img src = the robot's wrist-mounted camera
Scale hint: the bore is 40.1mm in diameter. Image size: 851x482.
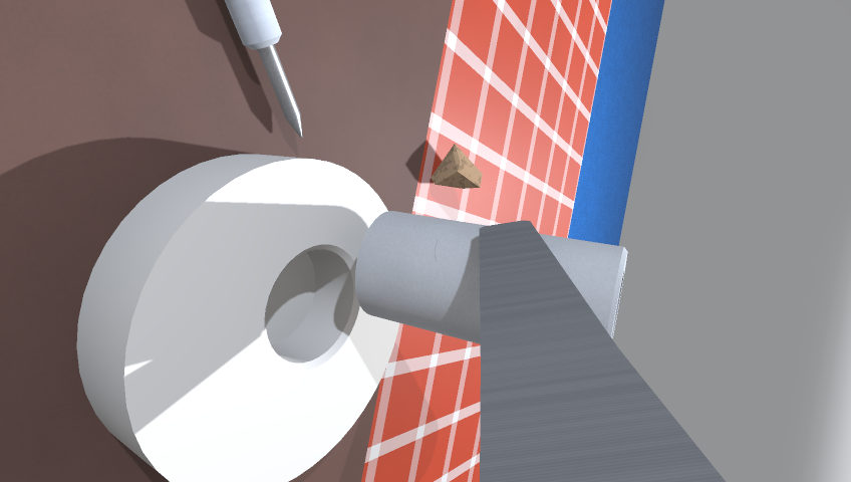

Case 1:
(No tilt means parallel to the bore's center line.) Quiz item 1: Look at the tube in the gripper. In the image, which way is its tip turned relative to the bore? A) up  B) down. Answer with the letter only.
B
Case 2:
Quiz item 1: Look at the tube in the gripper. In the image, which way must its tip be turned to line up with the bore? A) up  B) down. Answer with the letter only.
A
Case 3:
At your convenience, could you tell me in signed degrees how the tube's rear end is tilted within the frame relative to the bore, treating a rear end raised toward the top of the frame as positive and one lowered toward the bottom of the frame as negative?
+1.8°
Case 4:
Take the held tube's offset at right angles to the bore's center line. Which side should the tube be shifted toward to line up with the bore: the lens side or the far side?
the lens side
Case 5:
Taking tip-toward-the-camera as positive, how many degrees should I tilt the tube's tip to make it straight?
-9.0 degrees
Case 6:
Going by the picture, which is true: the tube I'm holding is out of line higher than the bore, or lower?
higher
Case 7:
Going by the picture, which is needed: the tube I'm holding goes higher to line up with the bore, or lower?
lower
